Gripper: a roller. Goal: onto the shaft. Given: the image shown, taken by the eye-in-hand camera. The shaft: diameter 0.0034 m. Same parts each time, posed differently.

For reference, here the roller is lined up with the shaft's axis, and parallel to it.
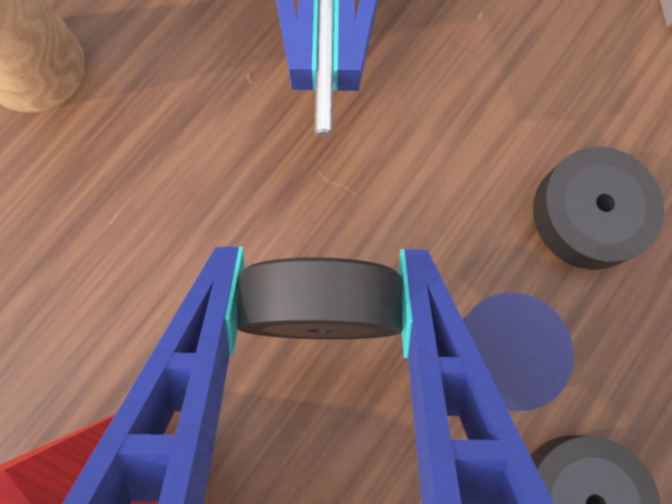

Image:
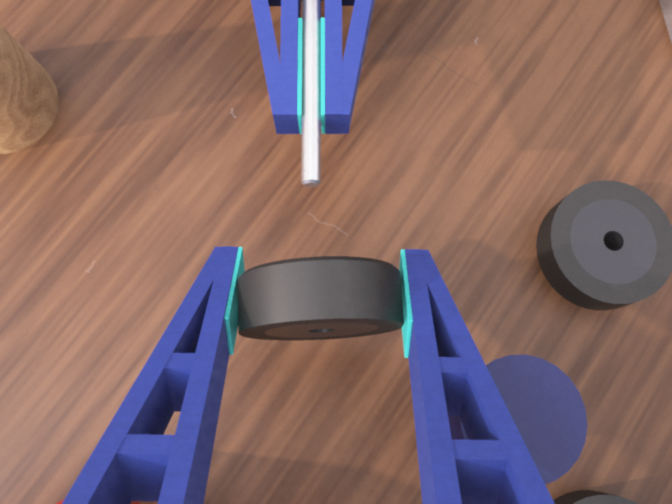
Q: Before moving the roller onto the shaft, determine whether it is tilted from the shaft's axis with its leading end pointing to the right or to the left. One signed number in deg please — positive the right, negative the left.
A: -3
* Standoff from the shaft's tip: 14.3 mm

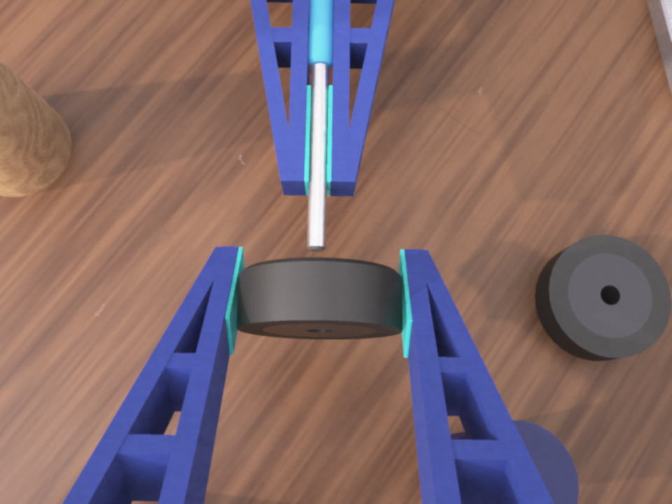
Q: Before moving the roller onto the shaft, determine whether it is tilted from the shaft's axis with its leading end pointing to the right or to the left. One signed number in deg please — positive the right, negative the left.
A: 0
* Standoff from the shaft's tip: 4.2 mm

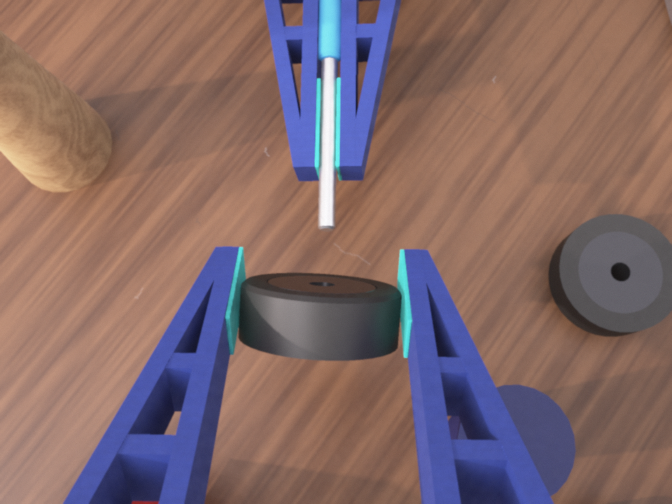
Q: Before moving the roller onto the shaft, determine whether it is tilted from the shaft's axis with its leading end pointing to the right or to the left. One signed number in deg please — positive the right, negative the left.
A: 2
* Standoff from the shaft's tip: 12.1 mm

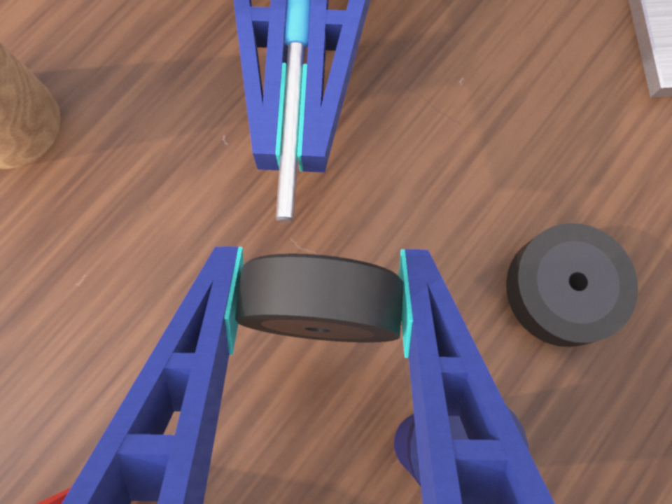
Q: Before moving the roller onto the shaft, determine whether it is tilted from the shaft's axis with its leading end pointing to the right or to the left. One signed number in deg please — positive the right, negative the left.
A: 3
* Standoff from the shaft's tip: 10.0 mm

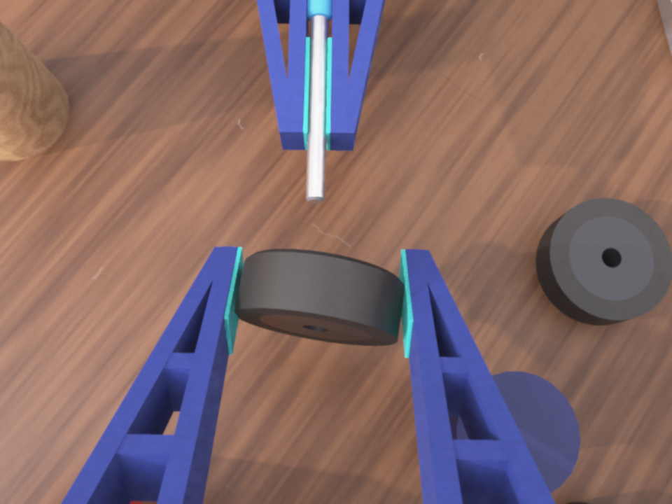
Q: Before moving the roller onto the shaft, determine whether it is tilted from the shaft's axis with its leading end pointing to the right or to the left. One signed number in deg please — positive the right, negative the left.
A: 8
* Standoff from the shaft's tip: 12.2 mm
